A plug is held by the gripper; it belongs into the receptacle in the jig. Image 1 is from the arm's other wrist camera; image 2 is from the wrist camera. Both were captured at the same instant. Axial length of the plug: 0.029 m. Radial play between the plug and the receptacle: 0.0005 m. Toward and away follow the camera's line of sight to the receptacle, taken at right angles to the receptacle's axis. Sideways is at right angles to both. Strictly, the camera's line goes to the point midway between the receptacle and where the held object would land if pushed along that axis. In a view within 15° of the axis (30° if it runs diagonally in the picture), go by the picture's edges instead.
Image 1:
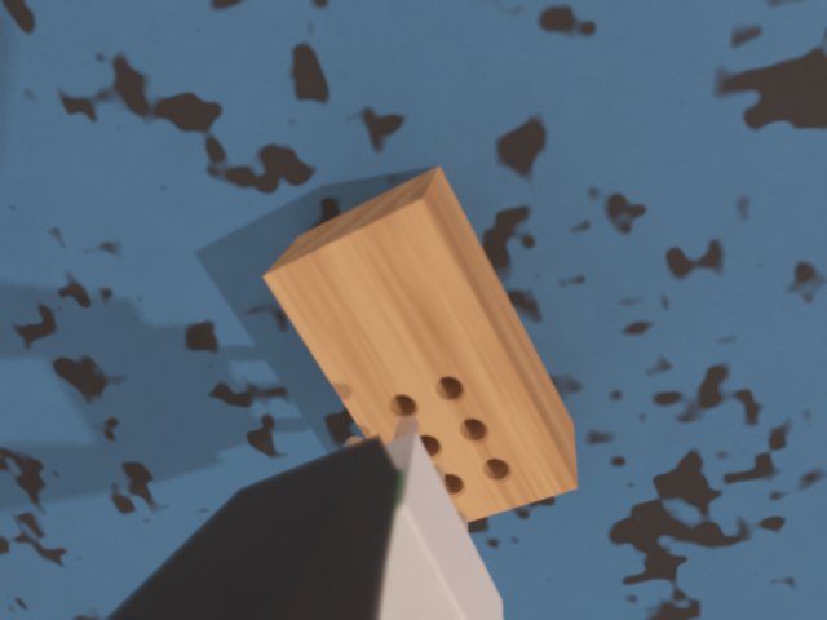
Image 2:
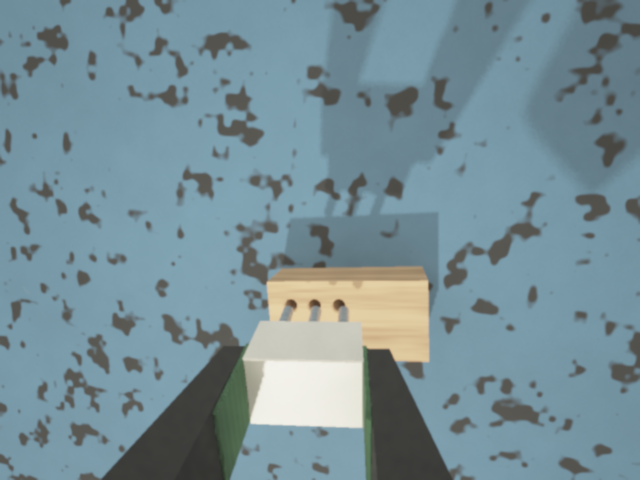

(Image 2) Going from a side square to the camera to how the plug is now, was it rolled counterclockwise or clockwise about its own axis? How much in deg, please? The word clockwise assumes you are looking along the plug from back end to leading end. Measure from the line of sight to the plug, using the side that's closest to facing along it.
11° counterclockwise

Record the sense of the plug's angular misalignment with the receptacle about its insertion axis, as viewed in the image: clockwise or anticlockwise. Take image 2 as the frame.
clockwise

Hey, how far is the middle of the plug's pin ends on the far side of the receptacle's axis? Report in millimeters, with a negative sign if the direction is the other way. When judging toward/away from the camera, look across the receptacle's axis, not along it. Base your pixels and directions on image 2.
-4.5

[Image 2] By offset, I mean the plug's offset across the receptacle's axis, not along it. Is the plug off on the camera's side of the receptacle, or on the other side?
the camera's side

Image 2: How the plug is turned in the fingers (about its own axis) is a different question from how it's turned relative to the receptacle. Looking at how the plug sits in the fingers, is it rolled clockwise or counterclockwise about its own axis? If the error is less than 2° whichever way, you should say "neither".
neither

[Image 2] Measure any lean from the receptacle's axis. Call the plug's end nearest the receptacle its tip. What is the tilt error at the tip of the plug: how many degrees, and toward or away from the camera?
5° toward the camera

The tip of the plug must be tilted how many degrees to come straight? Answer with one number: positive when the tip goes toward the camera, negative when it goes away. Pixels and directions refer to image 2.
-5°

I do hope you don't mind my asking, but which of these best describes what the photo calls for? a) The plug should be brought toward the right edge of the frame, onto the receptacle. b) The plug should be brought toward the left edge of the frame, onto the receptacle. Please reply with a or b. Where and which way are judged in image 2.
b
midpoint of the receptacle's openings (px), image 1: [449, 439]
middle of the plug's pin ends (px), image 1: [406, 484]
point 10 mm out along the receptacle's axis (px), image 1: [441, 480]
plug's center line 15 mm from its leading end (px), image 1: [395, 549]
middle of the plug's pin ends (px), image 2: [316, 323]
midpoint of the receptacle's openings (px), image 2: [315, 317]
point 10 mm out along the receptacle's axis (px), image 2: [308, 330]
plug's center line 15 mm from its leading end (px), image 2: [310, 355]
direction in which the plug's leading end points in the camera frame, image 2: [0.08, -0.30, 0.95]
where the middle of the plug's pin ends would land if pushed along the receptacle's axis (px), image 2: [323, 307]
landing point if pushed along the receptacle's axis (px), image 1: [420, 431]

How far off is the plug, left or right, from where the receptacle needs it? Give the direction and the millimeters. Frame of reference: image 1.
4.6 mm left

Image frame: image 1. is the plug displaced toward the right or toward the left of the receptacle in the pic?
toward the left
